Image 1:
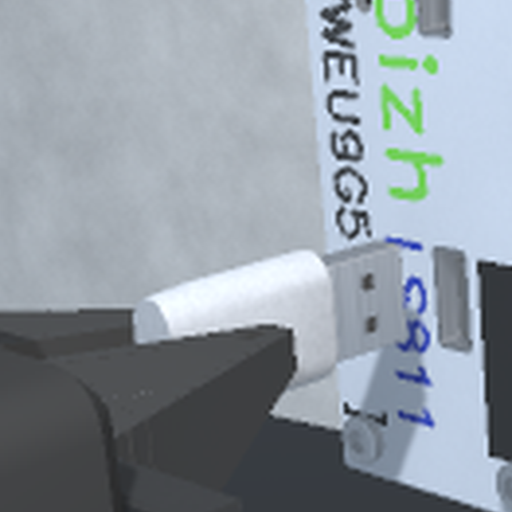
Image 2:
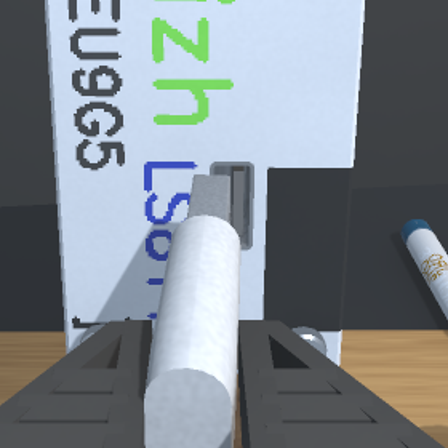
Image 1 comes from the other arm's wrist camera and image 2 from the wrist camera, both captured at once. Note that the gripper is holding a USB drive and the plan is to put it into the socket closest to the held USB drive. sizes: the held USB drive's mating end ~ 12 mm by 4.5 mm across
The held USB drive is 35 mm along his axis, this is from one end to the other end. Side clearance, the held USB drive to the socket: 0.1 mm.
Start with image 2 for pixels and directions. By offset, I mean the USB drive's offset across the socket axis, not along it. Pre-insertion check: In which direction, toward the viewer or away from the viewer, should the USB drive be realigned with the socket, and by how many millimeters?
Away from the viewer, 3 mm
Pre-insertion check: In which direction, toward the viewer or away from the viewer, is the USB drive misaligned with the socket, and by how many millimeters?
Toward the viewer, 3 mm
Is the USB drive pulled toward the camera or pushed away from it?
pulled
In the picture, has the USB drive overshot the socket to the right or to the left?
It has overshot to the left.
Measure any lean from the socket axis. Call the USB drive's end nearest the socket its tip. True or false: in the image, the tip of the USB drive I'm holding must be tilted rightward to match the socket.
False
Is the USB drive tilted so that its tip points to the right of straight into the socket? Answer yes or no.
yes
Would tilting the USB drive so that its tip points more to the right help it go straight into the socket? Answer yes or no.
no
